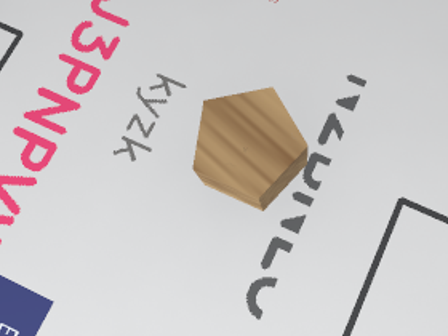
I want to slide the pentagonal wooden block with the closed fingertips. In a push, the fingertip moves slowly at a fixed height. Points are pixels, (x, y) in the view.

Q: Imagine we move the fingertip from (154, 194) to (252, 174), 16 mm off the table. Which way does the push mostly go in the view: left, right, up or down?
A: right

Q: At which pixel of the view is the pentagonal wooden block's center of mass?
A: (250, 149)

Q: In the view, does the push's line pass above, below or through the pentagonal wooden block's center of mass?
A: Below it

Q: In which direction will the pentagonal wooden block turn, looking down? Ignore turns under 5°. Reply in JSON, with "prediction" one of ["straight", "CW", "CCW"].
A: {"prediction": "CCW"}
